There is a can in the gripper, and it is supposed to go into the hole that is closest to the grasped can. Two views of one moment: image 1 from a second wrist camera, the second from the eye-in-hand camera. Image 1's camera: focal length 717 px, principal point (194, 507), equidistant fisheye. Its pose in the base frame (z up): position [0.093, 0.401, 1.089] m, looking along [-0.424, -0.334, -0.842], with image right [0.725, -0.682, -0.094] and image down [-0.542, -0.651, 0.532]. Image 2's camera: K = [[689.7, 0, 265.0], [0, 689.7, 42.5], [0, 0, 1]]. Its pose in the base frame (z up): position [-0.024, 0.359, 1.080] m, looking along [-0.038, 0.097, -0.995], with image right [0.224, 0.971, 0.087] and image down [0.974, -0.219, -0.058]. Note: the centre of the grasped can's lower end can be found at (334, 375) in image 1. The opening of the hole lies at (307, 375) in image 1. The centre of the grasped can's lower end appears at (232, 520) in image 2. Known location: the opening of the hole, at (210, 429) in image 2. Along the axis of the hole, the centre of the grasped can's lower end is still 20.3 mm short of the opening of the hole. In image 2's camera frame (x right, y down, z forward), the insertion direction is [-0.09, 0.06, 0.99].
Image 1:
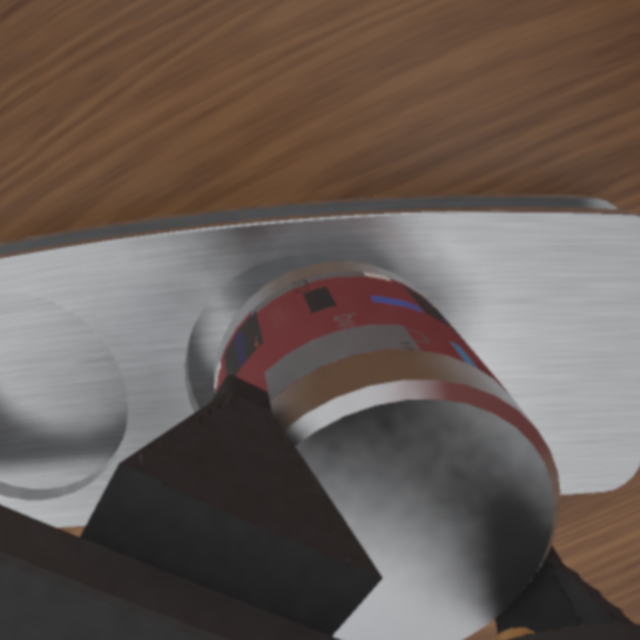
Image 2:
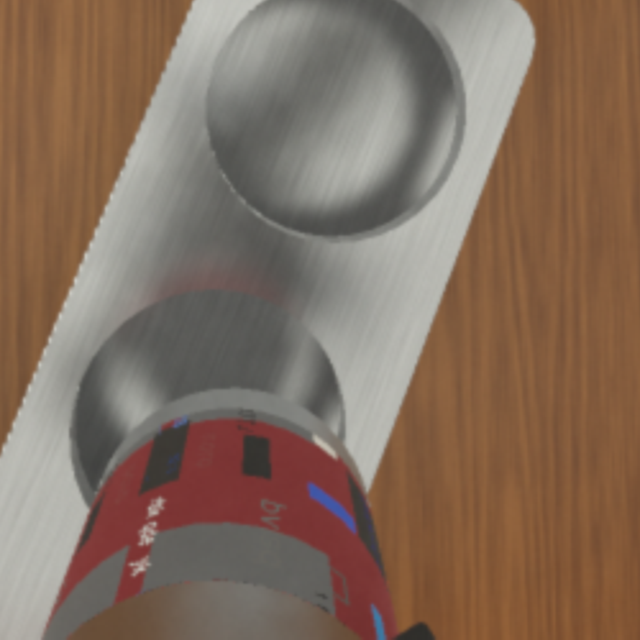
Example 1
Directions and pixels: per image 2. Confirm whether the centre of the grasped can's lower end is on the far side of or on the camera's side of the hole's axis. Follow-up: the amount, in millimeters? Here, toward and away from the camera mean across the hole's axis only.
far side, 8.6 mm
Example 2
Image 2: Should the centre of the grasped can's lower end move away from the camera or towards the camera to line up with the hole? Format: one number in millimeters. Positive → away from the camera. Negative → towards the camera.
-8.6
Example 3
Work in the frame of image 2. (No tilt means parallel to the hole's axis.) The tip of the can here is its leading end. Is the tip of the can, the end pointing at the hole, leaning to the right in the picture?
Yes
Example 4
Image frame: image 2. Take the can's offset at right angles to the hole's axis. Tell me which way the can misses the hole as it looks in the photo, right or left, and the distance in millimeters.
Right, 4.2 millimeters
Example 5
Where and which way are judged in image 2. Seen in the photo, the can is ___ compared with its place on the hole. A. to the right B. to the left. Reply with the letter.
A
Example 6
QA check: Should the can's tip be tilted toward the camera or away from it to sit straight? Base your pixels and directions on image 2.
The tip should be tilted 3.1° away from the camera.
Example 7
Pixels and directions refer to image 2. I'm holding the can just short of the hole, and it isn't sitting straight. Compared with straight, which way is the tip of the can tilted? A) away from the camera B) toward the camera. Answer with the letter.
B
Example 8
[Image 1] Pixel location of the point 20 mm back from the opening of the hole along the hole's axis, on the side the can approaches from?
(311, 405)
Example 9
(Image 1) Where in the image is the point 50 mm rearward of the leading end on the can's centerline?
(382, 496)
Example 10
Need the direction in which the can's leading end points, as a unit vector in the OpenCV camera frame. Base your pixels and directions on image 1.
[0.00, -0.57, 0.82]
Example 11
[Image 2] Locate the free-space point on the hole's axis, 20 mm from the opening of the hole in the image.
(210, 478)
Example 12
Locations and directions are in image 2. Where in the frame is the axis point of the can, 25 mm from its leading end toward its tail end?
(225, 623)
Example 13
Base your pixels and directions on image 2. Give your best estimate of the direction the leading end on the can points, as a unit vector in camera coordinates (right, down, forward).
[0.00, 0.00, 1.00]
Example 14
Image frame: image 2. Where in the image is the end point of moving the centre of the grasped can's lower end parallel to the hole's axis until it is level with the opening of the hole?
(229, 465)
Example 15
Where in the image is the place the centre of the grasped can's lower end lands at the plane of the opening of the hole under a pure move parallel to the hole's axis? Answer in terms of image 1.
(328, 346)
